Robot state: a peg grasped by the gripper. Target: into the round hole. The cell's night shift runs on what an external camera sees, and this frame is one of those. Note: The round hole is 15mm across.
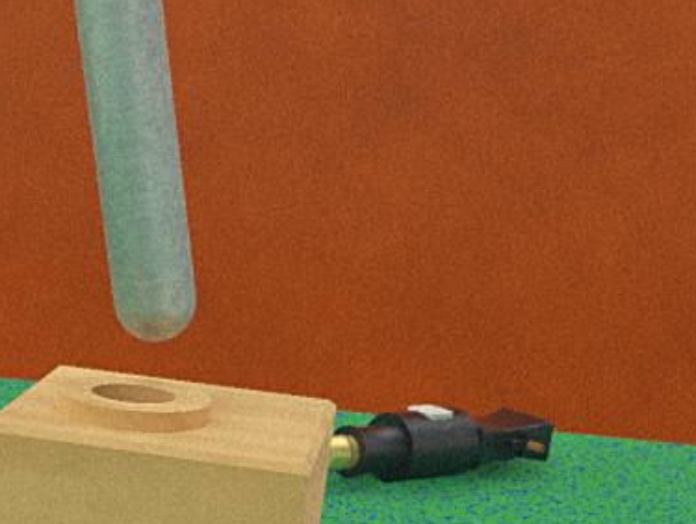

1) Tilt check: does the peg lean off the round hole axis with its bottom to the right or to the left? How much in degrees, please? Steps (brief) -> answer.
Bottom at (159, 339)
50 mm back along its center line: (123, 49)
If it were straight, that would be at (191, 46)
The difference has a component of 66.7 px to the left
At about 5.93 px/mm, that's 66.7 / 5.93 = 11.2 mm
Its top leans asin(11.2 / 50) = 13° that way, so its bottom points to the right
=> Right, 13 degrees
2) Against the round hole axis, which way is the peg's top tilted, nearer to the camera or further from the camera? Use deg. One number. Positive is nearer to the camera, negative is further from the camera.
2
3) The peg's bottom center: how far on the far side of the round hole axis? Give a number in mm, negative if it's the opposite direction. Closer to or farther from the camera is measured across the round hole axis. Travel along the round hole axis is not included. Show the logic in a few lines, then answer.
Bottom at (159, 339), round hole at (133, 393)
Gap along the axis ≈ 8.3 mm
Pushed straight in, it lands at (155, 385)
Its miss has a component of 10.5 px further from the camera
Scale that way ≈ 1.17 px/mm
Offset = 10.5 / 1.17 = 9.0 mm
=> 9.0
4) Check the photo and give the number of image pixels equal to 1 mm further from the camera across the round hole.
1.2
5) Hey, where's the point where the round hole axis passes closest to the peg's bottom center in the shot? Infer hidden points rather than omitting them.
(138, 346)
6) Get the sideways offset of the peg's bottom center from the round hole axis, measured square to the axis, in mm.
9.7 mm
